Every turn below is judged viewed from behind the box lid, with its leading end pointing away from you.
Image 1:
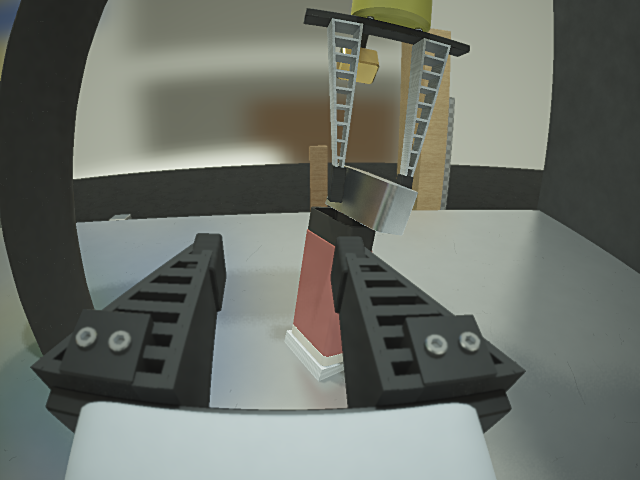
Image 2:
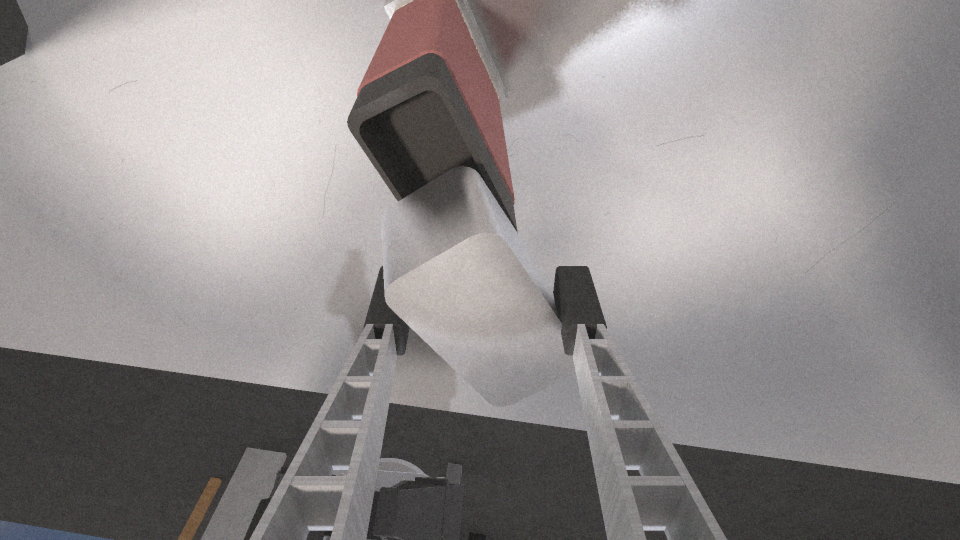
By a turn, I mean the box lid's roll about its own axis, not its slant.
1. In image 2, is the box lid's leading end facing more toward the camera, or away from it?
Away
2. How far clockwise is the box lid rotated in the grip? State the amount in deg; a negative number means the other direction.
-29
